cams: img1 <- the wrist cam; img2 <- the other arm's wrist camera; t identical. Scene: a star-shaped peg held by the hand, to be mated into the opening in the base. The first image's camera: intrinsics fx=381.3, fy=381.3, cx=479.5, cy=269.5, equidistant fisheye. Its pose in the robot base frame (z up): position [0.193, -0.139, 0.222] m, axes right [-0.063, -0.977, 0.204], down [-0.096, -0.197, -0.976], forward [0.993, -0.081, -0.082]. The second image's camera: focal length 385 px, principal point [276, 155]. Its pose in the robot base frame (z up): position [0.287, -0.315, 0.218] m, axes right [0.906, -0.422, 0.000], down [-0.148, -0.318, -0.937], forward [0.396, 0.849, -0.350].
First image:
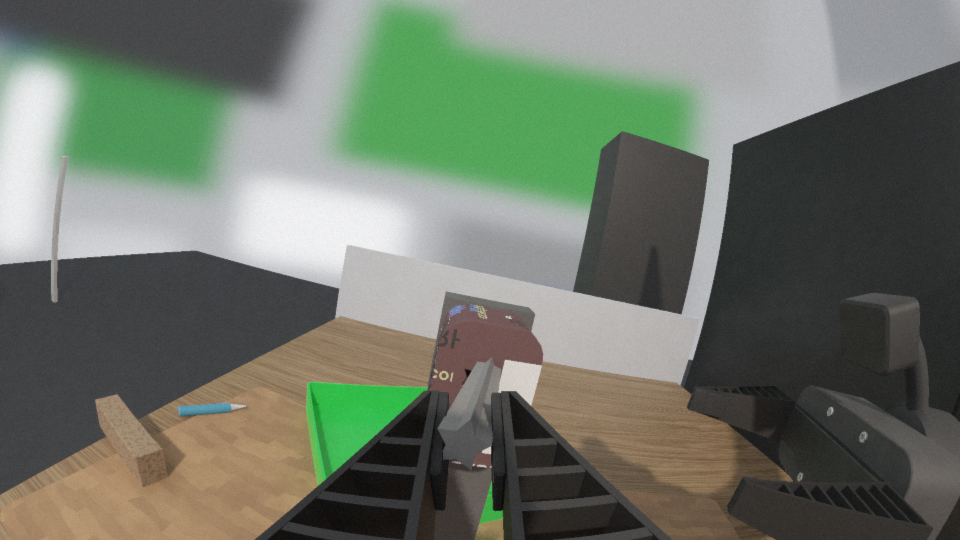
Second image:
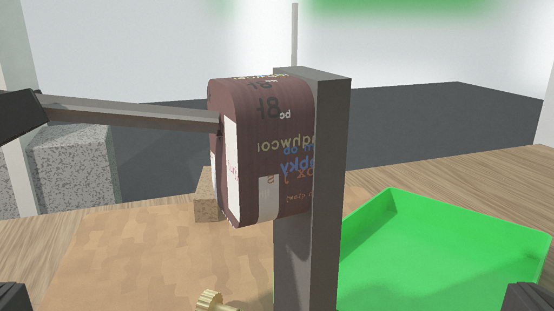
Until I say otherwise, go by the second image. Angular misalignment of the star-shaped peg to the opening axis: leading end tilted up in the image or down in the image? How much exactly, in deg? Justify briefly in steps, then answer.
Leading end at [217, 122]
50 mm back along its center line: [88, 111]
If it were straight, that would be at [88, 137]
The difference has a component of 27.2 px up in the image
At about 2.64 px/mm, that's 27.2 / 2.64 = 10.3 mm
Its rear end leans asin(10.3 / 50) = 12° that way, so its leading end points down in the image
So: 12° down
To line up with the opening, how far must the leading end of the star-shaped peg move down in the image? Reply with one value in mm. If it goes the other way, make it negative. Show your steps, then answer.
Leading end at [217, 122], opening at [218, 132]
Gap along the axis ≈ 1.3 mm
Pushed straight in, it lands at [220, 122]
Its miss has a component of 9.5 px up in the image
Scale that way ≈ 2.31 px/mm
Offset = 9.5 / 2.31 = 4.1 mm
So: 4.1
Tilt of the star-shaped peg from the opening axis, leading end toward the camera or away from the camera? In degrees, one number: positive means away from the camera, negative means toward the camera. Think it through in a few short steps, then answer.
If it were straight, the star-shaped peg would be seen about 75° from end-on
It's seen about 82° from end-on
Its rear end leans 82 - 75 = 7° away from the camera, so its leading end points toward the camera
So: -7
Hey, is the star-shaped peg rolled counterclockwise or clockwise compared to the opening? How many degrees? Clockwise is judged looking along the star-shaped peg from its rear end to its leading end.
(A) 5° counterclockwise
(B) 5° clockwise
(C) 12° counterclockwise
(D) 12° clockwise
C
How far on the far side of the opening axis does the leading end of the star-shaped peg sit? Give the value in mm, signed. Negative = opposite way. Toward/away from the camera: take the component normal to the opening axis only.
-5.4
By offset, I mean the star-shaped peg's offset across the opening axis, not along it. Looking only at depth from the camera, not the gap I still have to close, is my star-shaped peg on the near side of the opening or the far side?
It's on the near side.
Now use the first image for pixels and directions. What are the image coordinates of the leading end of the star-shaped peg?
[488, 369]
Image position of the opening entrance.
[474, 379]
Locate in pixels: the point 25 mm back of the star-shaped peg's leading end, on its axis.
[483, 381]
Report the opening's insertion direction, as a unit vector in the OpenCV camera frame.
[-0.06, -0.10, 0.99]
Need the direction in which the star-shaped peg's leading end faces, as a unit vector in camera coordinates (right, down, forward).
[0.07, 0.10, 0.99]
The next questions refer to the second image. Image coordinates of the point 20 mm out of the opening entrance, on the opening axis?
[172, 137]
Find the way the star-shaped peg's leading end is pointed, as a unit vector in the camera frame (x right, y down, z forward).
[0.95, 0.06, 0.30]
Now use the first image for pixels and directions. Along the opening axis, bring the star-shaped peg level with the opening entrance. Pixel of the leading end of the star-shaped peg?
[487, 368]
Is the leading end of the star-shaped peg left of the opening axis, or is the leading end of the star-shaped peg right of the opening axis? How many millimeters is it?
5.7 mm right
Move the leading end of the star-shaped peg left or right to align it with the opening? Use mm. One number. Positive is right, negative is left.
-5.7
